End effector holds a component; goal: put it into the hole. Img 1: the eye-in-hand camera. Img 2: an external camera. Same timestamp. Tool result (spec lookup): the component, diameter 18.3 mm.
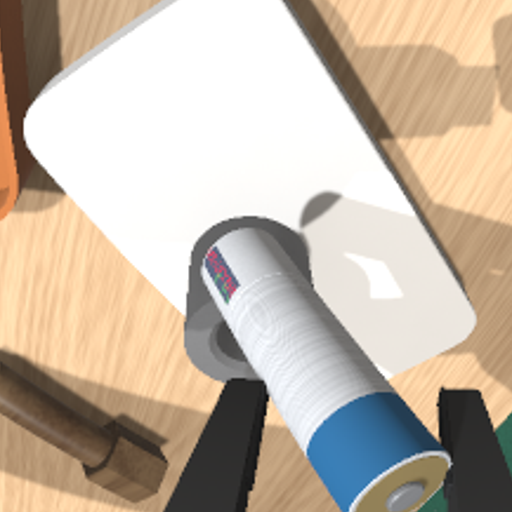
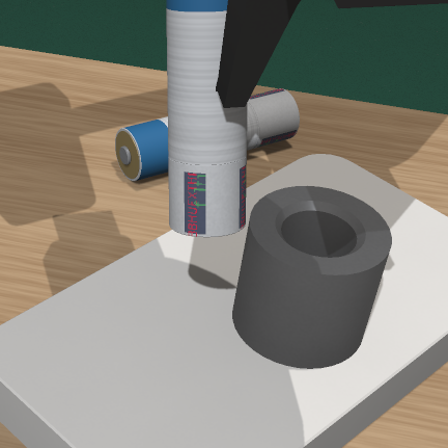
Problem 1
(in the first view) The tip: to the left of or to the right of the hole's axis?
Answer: Left
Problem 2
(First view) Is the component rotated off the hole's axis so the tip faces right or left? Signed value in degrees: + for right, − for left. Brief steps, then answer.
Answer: Tip at (241,262)
50 mm back along its center line: (353,426)
If it were straight, that would be at (248,453)
The difference has a component of 107.5 px right
At about 6.23 px/mm, that's 107.5 / 6.23 = 17.3 mm
Its tail end leans asin(17.3 / 50) = 20° that way, so its tip points left
=> -20
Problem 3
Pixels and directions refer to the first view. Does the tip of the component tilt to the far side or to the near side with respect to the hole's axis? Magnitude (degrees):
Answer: Far side, 2 degrees
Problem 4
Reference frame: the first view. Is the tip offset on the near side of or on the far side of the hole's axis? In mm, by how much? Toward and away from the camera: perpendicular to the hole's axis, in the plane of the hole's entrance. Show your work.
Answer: The first view: tip at (241,262), hole at (252,343)
The second view: tip at (207,225), hole at (320,228)
Let g be the gap along the axis, d the offset away from the first view's camera, and s the offset to the right in the first view
s ≈ -2.1 mm
In the first view it looks -17.7 mm out along the axis: 0.71 g + 0.7 d + 0.01 s = -17.7
In the second view it looks -26.1 mm across the axis (right is positive): 0.9 d - 0.44 s = -26.1
Solving: g = 4.7 mm, d = -30.0 mm
=> Near side, 30.0 mm
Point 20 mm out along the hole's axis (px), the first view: (256,403)
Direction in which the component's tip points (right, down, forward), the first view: [-0.48, -0.43, 0.76]
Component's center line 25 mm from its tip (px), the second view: (207,123)
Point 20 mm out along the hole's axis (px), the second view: (336,162)
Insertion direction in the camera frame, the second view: [-0.05, 0.75, 0.66]
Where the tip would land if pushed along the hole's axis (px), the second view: (204,240)
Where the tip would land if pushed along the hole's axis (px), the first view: (240,249)
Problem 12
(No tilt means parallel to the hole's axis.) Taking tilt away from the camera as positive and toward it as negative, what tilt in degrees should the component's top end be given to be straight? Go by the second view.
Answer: -18°
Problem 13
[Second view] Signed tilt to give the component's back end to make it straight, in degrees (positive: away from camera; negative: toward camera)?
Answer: -18°
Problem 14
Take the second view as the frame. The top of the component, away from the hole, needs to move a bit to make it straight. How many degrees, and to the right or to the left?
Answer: 9° to the right
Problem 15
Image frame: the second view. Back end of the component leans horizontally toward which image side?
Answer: Left
